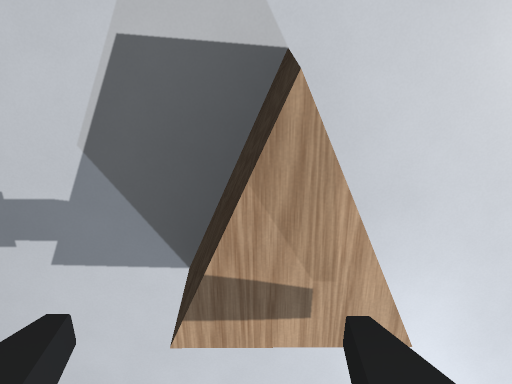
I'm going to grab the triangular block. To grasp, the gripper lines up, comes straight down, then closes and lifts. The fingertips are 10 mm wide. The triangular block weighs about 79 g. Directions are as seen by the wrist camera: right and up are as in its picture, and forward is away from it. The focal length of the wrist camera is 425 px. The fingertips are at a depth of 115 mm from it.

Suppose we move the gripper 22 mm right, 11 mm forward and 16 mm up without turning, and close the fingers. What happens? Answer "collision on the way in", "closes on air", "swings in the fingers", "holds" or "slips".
holds

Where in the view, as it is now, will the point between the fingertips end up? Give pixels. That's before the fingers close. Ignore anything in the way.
(286, 261)

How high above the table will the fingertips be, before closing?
36 mm

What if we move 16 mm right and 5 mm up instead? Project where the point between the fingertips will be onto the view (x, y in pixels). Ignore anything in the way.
(268, 311)

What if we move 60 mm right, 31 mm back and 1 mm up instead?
(495, 373)
